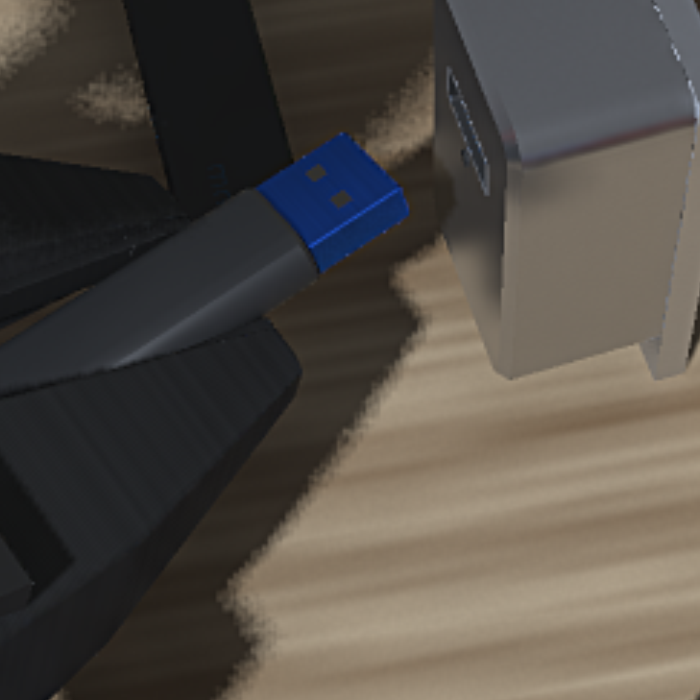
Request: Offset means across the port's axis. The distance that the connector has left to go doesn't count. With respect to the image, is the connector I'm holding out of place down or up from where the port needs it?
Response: down
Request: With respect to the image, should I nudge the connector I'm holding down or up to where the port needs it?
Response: up
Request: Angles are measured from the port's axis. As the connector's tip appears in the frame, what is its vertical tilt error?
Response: Tip tilted up
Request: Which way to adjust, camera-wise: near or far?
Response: Near.
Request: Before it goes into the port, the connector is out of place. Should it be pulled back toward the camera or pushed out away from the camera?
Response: Pulled back
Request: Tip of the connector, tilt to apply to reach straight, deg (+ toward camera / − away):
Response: 5°
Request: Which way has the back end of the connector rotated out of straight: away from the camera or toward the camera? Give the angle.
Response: Toward the camera, 5°
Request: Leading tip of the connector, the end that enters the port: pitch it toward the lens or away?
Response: Toward the lens
